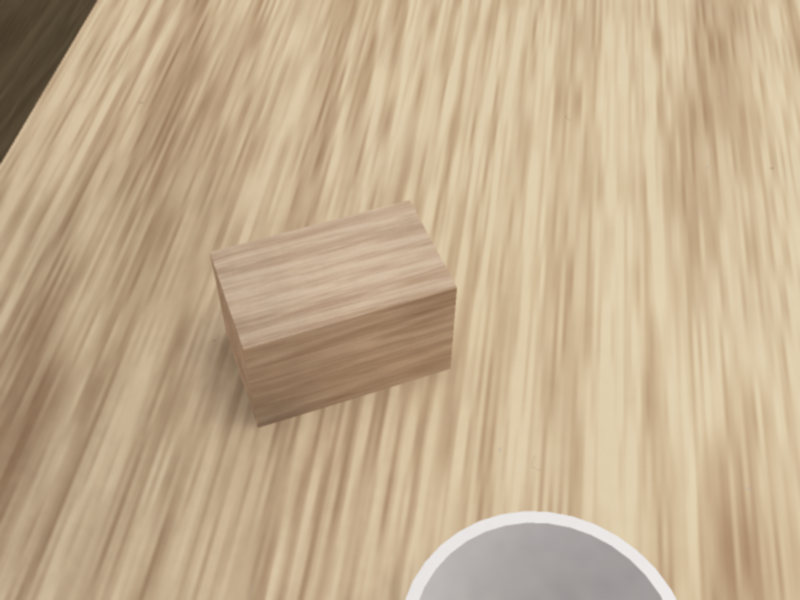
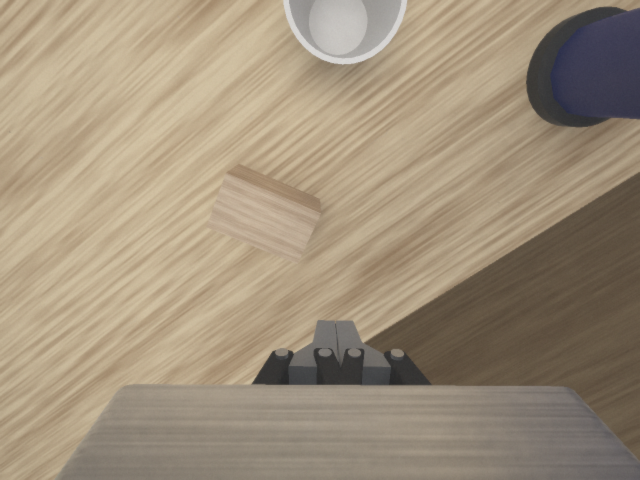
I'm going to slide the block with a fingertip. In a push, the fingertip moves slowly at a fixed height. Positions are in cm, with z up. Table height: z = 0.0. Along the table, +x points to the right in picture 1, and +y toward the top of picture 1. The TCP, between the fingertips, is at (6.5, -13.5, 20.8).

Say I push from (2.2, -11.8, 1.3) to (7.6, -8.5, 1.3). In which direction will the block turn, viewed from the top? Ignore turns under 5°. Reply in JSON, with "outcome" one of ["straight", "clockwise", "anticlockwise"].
{"outcome": "clockwise"}
